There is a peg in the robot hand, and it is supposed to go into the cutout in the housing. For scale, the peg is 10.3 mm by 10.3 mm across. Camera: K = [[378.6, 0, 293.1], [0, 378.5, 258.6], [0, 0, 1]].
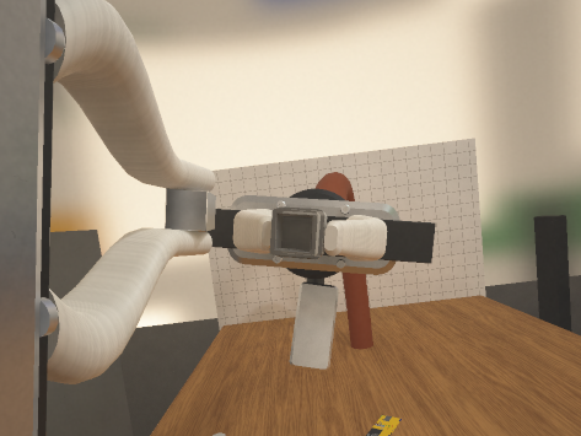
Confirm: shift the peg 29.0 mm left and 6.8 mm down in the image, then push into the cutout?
Not yet. That move goes the wrong way. Swing the peg's rear end 15° left and 2° up in the image, pivoting on its leading end. Move the peg 29.0 mm right and 6.8 mm down in the image. Then push it straight in.
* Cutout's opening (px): (293, 233)
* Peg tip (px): (199, 211)
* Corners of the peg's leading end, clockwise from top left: (183, 194), (216, 196), (214, 228), (181, 226)
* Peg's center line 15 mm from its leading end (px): (192, 210)
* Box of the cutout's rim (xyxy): [275, 214, 312, 251]
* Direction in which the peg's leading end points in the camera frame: [-0.12, -0.11, 0.99]
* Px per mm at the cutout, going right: 3.0
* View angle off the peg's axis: 7°
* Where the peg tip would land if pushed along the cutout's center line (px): (210, 213)
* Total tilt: 15°
